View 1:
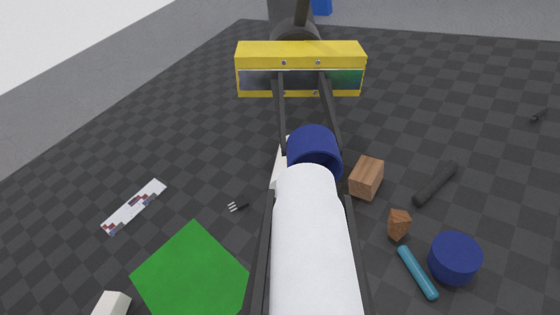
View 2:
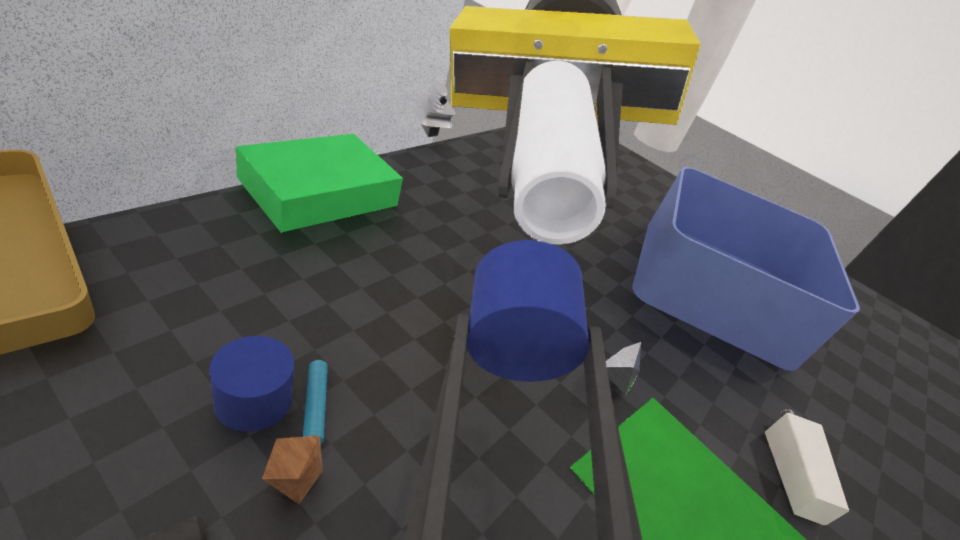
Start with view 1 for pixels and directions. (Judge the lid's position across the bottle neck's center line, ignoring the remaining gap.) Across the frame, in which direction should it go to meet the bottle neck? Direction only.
left
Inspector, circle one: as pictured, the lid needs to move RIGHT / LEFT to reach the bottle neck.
Left
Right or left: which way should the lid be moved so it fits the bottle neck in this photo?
left
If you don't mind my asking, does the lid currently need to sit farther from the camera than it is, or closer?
closer
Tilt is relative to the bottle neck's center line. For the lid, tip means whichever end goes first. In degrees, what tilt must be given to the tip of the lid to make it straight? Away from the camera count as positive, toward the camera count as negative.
+2.3°
